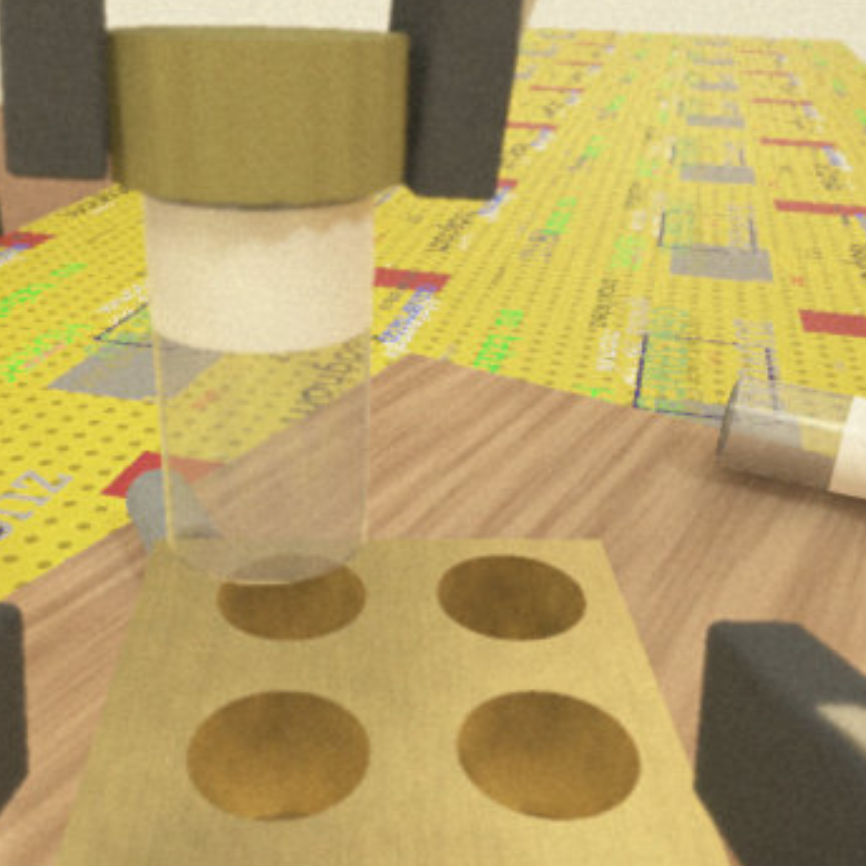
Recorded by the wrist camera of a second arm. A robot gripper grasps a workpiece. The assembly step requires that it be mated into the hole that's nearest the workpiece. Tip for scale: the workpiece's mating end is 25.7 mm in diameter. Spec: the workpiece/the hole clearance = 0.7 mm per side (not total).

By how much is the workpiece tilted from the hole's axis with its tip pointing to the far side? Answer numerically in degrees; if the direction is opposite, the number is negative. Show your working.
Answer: If it were straight, the workpiece would be seen about 58° from end-on
It's seen about 61° from end-on
Its upper end leans 61 - 58 = 3° to the far side, so its tip points to the near side
Final answer: -3
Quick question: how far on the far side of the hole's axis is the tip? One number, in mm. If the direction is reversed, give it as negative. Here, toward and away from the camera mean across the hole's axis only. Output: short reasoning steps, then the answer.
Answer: Tip at (268, 537), hole at (279, 751)
Gap along the axis ≈ 36.2 mm
Pushed straight in, it lands at (276, 746)
Its miss has a component of 5.0 px to the far side
Scale that way ≈ 4.8 px/mm
Offset = 5.0 / 4.8 = 1.0 mm
Final answer: 1.0
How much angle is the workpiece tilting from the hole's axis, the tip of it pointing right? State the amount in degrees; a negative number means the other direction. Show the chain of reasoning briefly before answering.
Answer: Tip at (268, 537)
50 mm back along its center line: (258, 136)
If it were straight, that would be at (252, 140)
The difference has a component of 5.8 px right
At about 9.32 px/mm, that's 5.8 / 9.32 = 0.6 mm
Its upper end leans asin(0.6 / 50) = 1° that way, so its tip points left
Final answer: -1
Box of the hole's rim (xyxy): [186, 691, 370, 821]
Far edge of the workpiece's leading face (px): (266, 498)
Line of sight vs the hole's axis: 47°
